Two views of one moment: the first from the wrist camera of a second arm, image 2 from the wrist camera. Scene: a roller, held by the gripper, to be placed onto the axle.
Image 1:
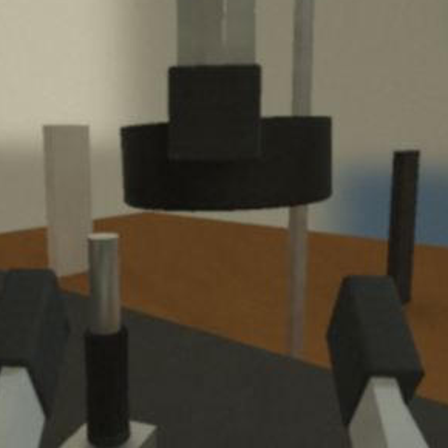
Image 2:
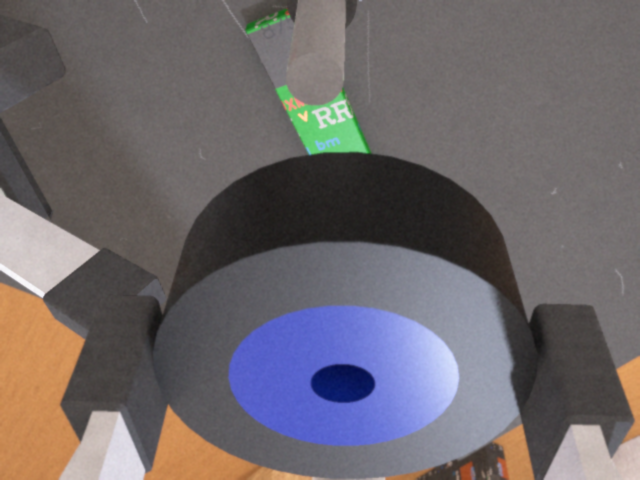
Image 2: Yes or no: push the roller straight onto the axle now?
No. Tilt the roller's back end 2° to the far side, pivoting on its leading end. Move the roller 6.0 mm left and 33.0 mm to the near side. Then slide it straight on.

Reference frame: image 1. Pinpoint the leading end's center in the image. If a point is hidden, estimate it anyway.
[226, 199]

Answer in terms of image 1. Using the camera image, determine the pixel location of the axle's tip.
[103, 236]

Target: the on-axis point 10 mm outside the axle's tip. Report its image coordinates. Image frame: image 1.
[102, 199]

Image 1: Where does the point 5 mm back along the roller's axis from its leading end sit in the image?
[225, 180]

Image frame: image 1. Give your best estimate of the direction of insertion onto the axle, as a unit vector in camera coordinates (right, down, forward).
[0.01, 0.99, 0.15]

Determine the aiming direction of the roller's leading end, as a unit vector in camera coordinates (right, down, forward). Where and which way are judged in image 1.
[0.04, 0.99, 0.14]

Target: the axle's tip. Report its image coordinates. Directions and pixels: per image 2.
[314, 80]

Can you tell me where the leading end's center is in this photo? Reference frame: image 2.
[343, 285]

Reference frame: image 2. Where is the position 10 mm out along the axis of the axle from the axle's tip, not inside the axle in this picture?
[311, 117]

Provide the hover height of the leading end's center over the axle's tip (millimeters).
9.9

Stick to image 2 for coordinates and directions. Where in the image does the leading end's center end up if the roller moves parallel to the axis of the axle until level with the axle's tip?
[344, 245]

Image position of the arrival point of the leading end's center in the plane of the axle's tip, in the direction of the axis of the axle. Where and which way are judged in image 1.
[226, 235]

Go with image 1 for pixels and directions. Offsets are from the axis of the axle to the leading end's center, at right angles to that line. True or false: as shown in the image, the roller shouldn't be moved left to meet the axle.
False

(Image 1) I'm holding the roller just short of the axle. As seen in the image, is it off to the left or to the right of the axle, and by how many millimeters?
To the right, 33.5 mm
